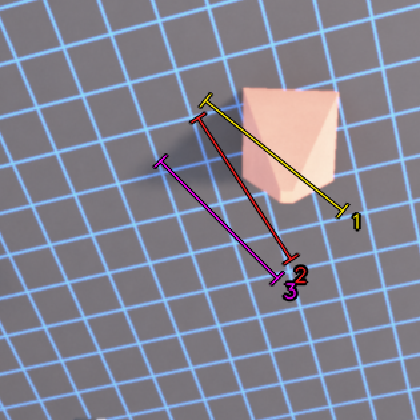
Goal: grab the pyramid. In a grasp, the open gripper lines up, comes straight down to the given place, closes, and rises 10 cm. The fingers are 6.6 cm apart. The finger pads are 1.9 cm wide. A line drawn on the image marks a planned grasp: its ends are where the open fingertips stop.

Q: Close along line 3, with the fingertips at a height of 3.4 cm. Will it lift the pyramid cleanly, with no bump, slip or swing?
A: No
